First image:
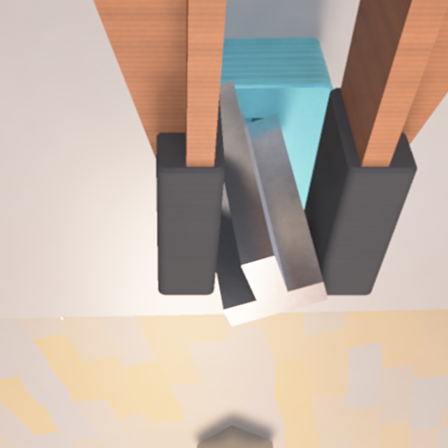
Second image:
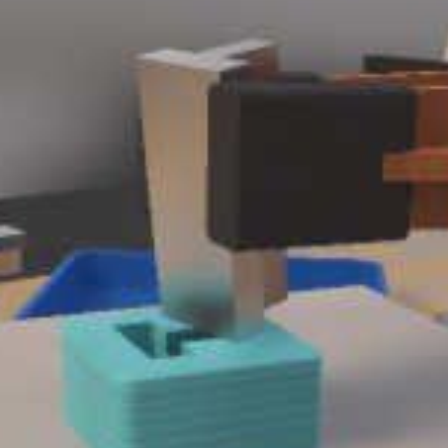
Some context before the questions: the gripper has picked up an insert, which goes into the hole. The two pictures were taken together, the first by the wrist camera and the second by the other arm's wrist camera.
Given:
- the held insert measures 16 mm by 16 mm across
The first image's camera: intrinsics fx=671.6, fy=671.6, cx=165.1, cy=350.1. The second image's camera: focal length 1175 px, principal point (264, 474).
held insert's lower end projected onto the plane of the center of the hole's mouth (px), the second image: (238, 322)
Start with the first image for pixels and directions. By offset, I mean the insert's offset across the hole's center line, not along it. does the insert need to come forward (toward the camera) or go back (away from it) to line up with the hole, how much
back, 10.0 mm
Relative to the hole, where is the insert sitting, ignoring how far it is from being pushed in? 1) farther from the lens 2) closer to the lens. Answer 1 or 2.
2
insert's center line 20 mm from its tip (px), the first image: (250, 204)
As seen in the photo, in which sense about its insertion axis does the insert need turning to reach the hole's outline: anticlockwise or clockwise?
clockwise
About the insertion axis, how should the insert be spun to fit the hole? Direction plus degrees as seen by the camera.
CW 20.1°
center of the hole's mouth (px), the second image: (187, 335)
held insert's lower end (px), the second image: (238, 311)
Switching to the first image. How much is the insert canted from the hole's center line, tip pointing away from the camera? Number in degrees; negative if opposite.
-7.6
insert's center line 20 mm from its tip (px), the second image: (229, 177)
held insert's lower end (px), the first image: (230, 118)
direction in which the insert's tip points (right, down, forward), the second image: [0.05, 0.86, 0.52]
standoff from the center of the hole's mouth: 1.6 mm
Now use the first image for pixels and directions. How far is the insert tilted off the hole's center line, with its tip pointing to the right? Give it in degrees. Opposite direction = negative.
-3.6
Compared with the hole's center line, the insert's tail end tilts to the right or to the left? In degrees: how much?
3.6 deg right
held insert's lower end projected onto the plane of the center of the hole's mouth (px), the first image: (230, 113)
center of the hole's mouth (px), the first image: (243, 156)
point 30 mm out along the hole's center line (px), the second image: (185, 116)
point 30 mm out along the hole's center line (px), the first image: (260, 272)
